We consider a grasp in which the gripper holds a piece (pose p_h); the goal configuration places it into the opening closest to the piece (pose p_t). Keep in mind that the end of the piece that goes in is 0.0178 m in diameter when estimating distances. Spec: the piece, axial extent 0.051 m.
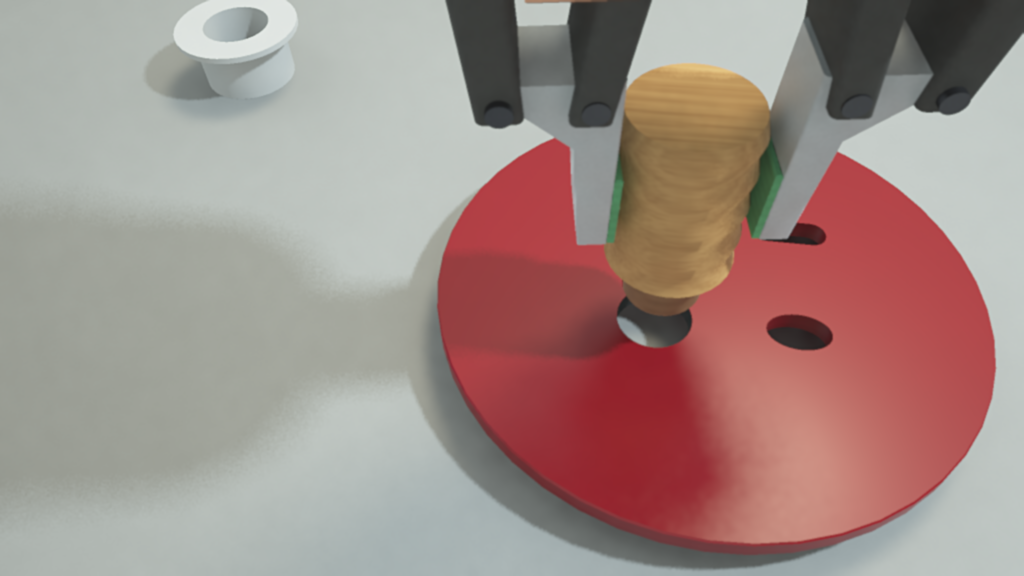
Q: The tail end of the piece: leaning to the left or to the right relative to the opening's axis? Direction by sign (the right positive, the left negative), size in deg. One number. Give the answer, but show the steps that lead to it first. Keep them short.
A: Leading end at x=660, y=286
50 mm back along its center line: x=695, y=108
If it were straight, that would be at x=698, y=108
The difference has a component of 2.9 px to the left
At about 5.71 px/mm, that's 2.9 / 5.71 = 0.5 mm
Its tail end leans asin(0.5 / 50) = 1° that way, so its leading end points to the right
Answer: -1

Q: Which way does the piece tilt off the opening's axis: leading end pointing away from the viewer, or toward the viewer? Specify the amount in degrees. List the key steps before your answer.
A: If it were straight, the piece would be seen about 41° from end-on
It's seen about 40° from end-on
Its tail end leans 41 - 40 = 1° toward the viewer, so its leading end points away from the viewer
Answer: Away, 1°
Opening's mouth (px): x=654, y=316
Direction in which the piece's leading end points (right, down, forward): [0.03, 0.64, 0.77]
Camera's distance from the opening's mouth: 18.5 cm
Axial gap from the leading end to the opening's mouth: 11.6 mm
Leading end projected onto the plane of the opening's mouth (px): x=654, y=317
